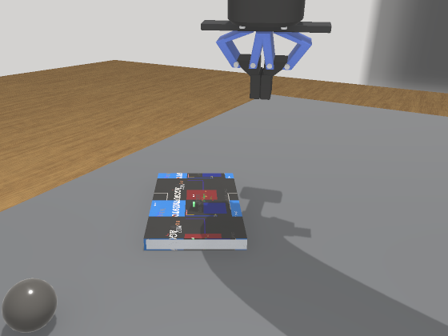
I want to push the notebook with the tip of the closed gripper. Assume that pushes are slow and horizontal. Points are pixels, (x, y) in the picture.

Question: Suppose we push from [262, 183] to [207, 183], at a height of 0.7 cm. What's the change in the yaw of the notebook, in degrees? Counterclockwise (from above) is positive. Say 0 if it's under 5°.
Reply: 22
